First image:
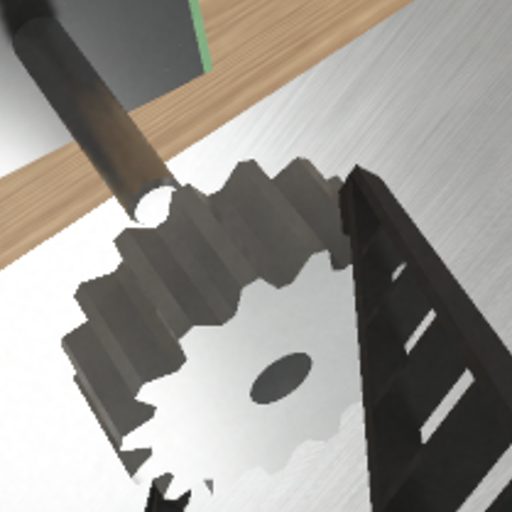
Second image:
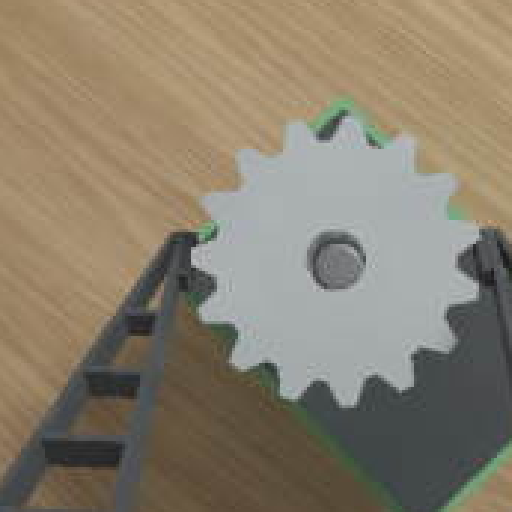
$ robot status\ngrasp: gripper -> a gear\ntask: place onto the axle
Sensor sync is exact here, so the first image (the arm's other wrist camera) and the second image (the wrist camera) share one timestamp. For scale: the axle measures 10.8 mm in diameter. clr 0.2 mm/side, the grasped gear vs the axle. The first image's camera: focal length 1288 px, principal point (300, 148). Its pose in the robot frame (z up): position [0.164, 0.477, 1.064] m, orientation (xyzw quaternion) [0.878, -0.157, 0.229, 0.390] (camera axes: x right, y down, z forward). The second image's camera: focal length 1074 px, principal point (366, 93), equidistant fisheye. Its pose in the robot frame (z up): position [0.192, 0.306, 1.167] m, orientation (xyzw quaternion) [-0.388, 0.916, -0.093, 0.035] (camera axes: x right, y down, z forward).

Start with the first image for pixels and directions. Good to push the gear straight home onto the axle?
Yes. It's lined up and straight, so guide it straight on.
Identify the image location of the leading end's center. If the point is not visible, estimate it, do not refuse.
(215, 286)
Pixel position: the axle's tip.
(157, 205)
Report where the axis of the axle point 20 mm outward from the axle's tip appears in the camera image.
(213, 282)
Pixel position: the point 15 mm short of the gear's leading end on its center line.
(260, 350)
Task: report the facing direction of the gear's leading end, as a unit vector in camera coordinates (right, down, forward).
[-0.52, -0.61, 0.59]
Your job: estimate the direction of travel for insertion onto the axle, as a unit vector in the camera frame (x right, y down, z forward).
[-0.53, -0.61, 0.59]
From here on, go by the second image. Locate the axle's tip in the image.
(339, 267)
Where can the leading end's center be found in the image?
(337, 264)
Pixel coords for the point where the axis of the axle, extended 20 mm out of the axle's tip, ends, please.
(337, 263)
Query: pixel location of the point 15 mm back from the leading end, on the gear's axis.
(336, 261)
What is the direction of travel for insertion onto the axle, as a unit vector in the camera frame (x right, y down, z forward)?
[-0.01, 0.20, 0.98]
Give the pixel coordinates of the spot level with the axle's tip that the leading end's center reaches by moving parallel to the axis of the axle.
(339, 268)
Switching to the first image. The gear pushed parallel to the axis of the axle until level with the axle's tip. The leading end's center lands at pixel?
(157, 205)
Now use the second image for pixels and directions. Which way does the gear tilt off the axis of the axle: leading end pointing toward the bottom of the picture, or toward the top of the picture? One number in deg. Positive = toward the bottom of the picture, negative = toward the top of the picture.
-0.2
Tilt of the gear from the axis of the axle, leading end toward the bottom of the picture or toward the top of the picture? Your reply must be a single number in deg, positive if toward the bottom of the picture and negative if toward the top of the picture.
-0.2
